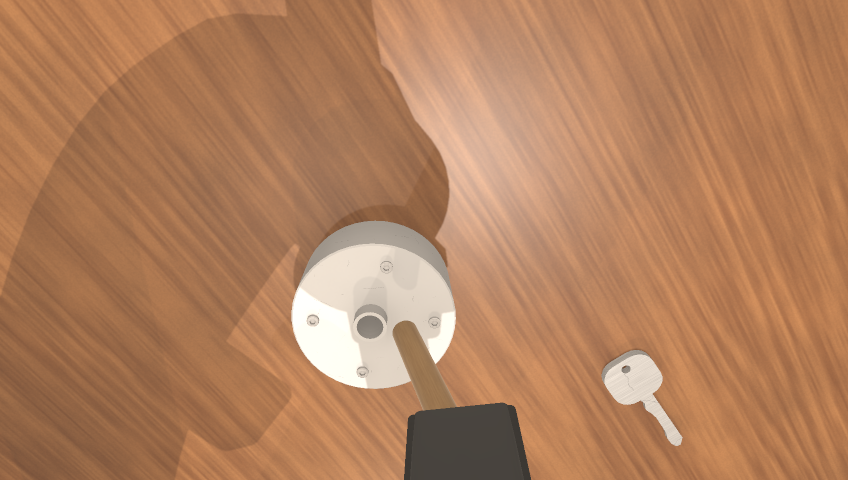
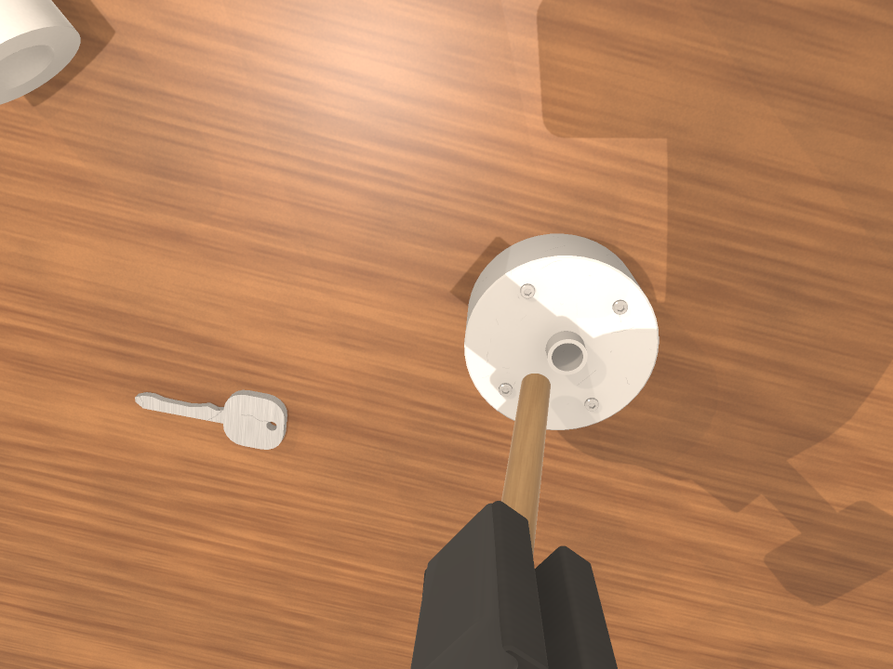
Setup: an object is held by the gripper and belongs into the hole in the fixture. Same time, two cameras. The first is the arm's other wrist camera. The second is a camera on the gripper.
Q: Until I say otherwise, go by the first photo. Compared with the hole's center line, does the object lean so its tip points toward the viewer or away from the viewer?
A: away

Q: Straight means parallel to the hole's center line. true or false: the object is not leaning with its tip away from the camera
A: false

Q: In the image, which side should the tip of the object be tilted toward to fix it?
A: Right

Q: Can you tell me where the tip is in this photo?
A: (404, 331)

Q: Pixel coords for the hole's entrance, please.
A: (370, 327)

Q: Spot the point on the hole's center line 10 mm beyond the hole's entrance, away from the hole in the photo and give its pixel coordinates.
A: (368, 342)

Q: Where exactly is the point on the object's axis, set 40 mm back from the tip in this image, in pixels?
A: (436, 400)

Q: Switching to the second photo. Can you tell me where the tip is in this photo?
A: (535, 385)

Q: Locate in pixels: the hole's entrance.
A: (567, 357)

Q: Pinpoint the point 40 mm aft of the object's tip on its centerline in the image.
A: (522, 485)

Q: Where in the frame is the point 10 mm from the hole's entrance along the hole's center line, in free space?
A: (571, 372)

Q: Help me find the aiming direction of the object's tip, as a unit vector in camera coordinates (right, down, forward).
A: [0.19, -0.53, 0.82]

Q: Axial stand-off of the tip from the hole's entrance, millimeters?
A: 3 mm

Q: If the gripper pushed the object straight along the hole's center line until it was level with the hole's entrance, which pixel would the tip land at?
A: (535, 380)

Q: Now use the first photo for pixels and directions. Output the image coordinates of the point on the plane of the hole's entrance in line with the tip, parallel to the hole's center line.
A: (404, 327)

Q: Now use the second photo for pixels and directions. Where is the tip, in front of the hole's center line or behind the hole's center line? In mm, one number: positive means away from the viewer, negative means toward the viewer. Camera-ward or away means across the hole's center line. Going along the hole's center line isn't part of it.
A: 6
